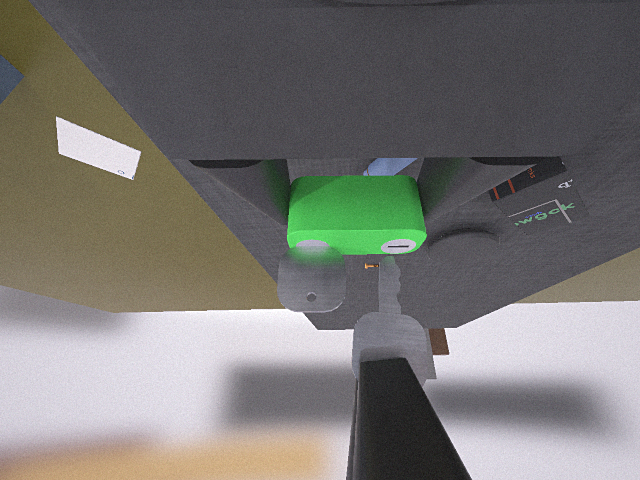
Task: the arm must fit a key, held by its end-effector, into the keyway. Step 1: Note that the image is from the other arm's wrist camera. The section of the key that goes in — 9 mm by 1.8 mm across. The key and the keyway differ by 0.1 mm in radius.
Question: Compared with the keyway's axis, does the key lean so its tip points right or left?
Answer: right

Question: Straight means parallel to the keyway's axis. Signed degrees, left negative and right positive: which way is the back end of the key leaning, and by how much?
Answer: -7.0°

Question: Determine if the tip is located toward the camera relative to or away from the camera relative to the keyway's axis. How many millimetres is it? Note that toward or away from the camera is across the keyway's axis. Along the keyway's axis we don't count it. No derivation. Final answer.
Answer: 0.1 mm away

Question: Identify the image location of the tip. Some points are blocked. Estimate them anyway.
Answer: (390, 256)

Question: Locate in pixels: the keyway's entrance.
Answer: (398, 246)

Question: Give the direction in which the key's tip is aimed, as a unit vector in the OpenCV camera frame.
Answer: [0.10, -0.93, 0.36]

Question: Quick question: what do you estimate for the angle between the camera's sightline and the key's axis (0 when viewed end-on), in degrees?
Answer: 71.8

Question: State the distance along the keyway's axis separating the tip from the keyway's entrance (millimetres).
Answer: 4.3

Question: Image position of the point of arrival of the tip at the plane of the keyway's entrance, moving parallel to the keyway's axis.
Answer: (389, 247)

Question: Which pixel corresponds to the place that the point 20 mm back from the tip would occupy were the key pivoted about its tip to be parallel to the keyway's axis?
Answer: (395, 302)
